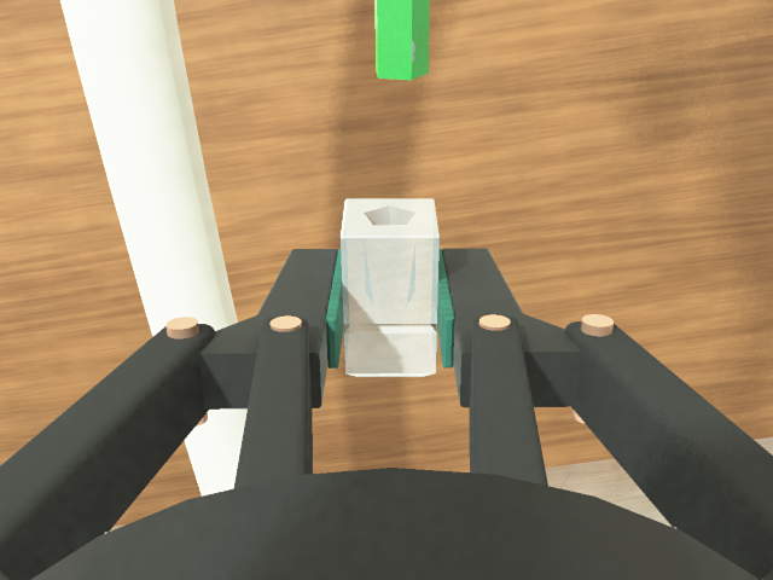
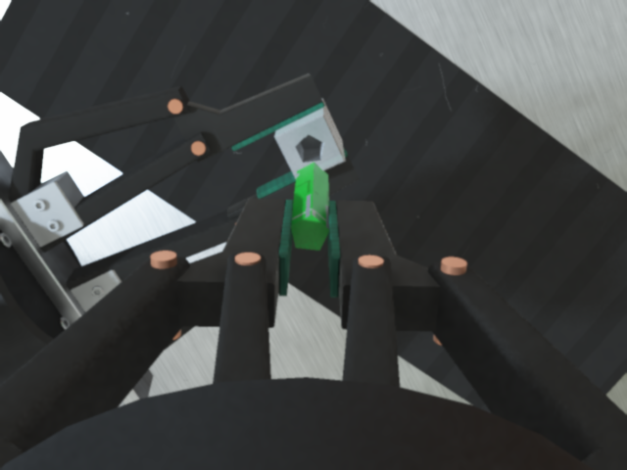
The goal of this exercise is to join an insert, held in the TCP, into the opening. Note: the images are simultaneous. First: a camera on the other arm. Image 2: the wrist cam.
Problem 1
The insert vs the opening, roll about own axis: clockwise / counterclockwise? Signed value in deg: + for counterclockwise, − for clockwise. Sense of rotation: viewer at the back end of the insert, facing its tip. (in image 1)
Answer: -13.8
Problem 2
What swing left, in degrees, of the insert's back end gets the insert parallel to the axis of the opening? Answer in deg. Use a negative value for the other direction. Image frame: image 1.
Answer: -0.1
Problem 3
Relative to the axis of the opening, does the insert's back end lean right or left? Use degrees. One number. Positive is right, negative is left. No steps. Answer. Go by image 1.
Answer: -0.1
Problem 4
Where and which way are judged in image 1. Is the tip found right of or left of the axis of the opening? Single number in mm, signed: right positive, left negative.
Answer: 1.8
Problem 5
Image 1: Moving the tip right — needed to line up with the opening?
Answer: No
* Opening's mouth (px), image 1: (389, 216)
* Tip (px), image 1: (400, 73)
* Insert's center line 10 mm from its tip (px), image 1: (400, 10)
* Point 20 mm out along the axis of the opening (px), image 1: (389, 106)
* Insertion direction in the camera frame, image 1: [0.00, 0.88, 0.48]
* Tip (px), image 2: (312, 177)
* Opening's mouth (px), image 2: (310, 149)
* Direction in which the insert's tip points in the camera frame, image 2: [0.00, -0.38, 0.92]
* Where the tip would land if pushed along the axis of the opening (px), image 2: (312, 154)
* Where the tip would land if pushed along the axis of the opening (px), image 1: (399, 216)
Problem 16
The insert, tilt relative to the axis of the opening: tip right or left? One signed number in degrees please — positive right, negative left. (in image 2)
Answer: 0.5
